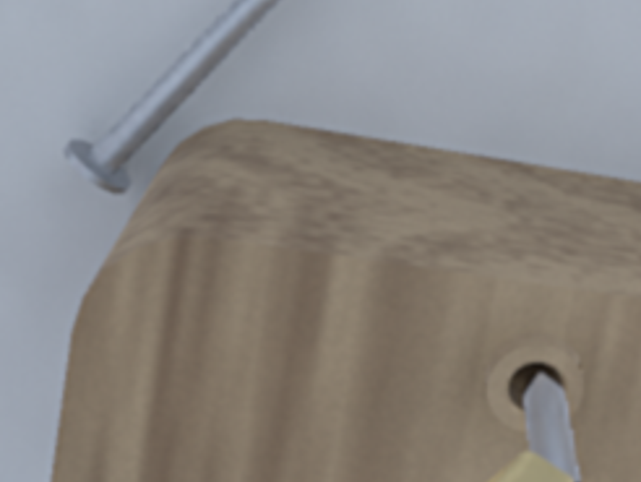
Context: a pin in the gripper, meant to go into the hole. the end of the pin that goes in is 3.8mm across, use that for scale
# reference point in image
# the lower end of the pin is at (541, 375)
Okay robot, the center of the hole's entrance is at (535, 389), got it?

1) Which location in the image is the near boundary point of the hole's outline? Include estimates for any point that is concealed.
(532, 363)
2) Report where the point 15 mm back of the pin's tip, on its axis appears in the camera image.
(551, 443)
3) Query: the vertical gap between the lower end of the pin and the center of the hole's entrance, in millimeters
5.6 mm
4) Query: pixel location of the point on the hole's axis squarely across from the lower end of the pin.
(539, 412)
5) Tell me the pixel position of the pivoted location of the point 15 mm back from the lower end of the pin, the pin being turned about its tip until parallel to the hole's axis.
(551, 443)
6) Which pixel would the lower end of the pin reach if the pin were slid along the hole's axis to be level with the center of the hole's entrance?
(537, 354)
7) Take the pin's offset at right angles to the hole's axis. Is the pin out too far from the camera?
No
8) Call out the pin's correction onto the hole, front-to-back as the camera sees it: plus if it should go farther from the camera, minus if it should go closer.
+3.8 mm
